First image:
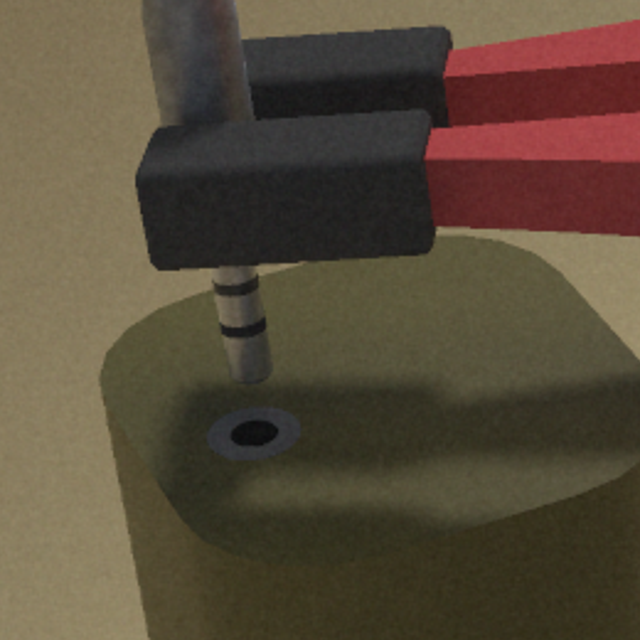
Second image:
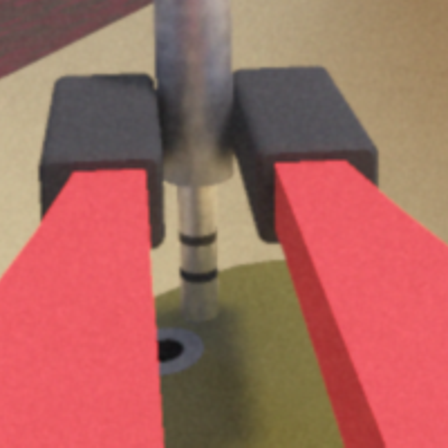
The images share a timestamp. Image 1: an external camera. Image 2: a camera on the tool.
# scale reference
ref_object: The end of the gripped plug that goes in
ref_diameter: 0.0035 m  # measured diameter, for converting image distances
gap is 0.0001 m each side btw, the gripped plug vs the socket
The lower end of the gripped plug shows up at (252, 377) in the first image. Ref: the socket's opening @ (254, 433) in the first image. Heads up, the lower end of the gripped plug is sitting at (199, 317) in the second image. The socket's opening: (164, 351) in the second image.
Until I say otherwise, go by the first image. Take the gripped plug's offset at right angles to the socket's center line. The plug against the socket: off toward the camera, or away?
away
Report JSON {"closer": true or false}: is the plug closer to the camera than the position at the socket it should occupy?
{"closer": false}
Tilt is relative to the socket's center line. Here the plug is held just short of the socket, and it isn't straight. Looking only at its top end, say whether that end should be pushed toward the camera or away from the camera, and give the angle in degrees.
Toward the camera, 6°
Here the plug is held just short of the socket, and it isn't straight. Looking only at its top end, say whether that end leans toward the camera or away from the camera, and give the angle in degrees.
Away from the camera, 6°
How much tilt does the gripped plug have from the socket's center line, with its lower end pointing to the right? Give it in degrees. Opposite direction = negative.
1
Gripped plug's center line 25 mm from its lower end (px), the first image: (199, 69)
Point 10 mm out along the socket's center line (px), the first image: (236, 322)
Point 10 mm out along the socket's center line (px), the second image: (150, 252)
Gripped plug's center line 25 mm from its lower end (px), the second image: (193, 54)
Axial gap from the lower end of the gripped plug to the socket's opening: 3 mm
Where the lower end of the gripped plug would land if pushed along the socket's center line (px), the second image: (203, 344)
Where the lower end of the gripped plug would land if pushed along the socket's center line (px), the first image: (257, 407)
